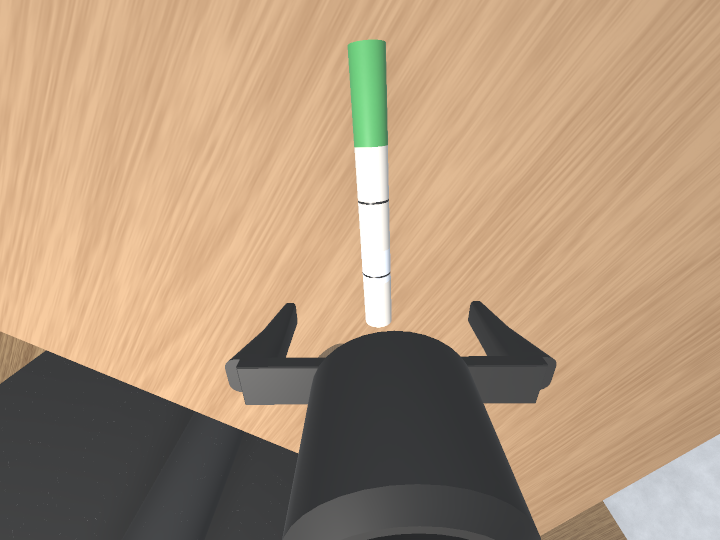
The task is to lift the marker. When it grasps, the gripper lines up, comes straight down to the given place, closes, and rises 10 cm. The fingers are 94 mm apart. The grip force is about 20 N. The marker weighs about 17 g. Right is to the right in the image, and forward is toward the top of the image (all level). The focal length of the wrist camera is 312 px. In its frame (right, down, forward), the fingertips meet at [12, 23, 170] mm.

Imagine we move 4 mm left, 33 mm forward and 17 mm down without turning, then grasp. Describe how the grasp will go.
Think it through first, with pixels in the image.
Open fingertips: [290, 244] and [461, 242]
Their height above the table: 7 mm
Way in: clear.
The fingers overlap it by 9 mm from their tips.
Width at the pads: 16 mm
Once gripped, the pads press on it head-on.
Weight: about 17 g
Center of mass: [373, 207], 21 mm horizontally from the middle of where it's gripped
The pads can hold that.
Answer: It's held firmly, and lifts cleanly.

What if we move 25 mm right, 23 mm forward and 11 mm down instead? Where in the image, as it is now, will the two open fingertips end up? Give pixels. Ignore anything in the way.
[343, 266] and [516, 264]

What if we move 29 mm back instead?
[301, 354] and [461, 352]

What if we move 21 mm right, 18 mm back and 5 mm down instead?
[336, 334] and [497, 332]

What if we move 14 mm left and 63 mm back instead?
[283, 396] and [431, 395]
